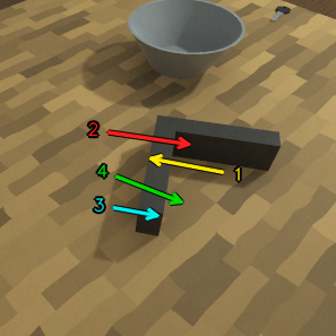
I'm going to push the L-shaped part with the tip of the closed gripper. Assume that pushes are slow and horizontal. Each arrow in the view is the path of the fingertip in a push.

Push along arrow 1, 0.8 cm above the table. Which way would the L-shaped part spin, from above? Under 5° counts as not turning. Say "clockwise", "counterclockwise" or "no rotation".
no rotation
